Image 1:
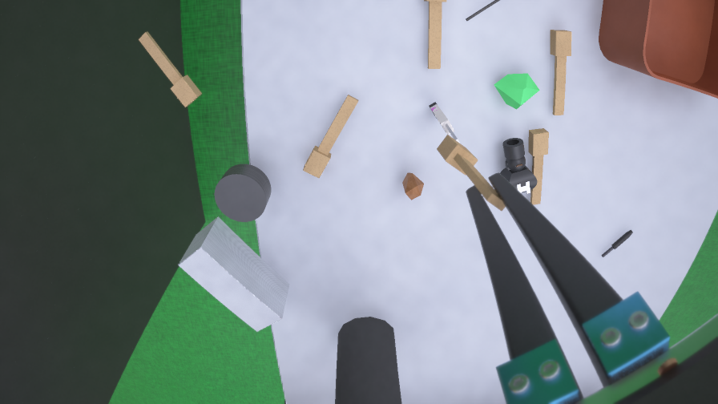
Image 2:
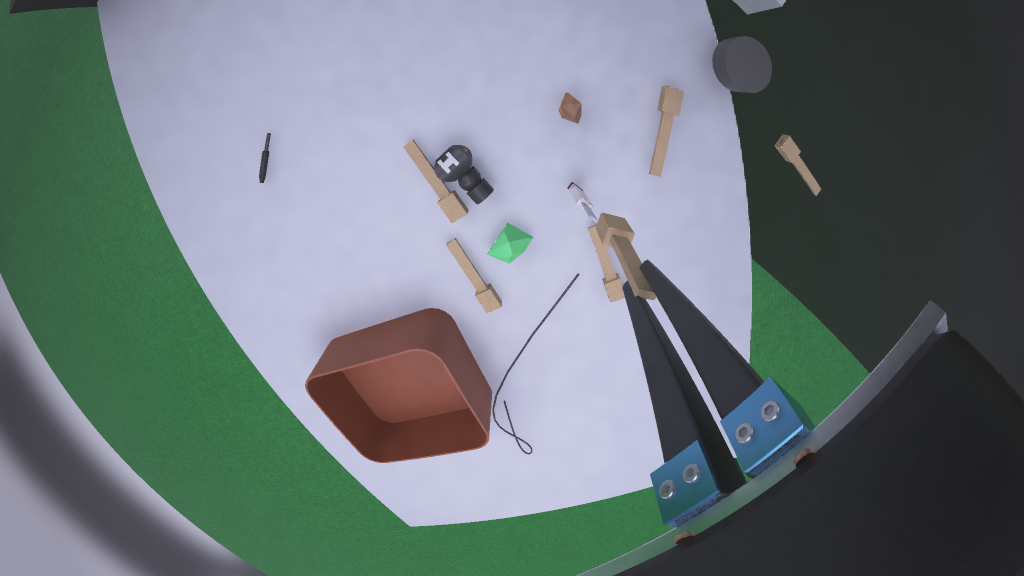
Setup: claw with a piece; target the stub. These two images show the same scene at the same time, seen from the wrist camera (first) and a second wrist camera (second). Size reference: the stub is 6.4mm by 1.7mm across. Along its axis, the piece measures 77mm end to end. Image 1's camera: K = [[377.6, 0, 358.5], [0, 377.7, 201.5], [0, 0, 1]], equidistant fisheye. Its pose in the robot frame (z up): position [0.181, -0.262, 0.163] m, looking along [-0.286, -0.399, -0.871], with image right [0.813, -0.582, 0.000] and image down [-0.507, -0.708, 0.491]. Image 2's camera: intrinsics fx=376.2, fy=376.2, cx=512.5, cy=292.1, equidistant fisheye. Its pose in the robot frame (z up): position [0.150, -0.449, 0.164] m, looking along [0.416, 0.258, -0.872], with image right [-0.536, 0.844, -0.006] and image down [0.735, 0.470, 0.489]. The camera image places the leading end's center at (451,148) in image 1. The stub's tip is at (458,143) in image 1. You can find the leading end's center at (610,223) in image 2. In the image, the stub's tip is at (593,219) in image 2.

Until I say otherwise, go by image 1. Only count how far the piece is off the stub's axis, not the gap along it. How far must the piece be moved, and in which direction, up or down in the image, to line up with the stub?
1.2 mm down
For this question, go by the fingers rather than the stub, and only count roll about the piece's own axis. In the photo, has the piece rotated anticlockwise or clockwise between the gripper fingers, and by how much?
It has rotated 23° anticlockwise between the fingers.
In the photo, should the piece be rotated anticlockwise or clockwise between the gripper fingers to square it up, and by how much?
It should be rotated 23° clockwise between the fingers.
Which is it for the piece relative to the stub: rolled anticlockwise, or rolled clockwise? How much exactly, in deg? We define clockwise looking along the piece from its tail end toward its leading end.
Anticlockwise, 23 deg
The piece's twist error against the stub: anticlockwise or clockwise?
The twist error is anticlockwise.
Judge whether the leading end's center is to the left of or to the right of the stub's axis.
Left
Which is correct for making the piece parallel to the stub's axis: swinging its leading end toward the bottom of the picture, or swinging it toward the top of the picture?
Up
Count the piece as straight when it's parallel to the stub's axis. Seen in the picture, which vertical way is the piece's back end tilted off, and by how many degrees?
Up, 4°
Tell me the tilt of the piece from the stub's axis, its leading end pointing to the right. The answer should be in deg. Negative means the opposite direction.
-2
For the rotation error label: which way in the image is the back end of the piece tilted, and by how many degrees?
Right, 2°
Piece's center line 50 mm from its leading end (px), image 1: (477,179)
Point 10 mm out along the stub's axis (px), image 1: (462,149)
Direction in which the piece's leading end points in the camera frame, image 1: [-0.04, -0.43, 0.90]
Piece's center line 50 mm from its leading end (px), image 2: (631,264)
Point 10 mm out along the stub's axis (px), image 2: (597,224)
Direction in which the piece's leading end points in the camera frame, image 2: [0.01, -0.56, 0.83]
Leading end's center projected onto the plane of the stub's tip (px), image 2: (605,217)
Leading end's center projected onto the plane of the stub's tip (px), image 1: (447,141)
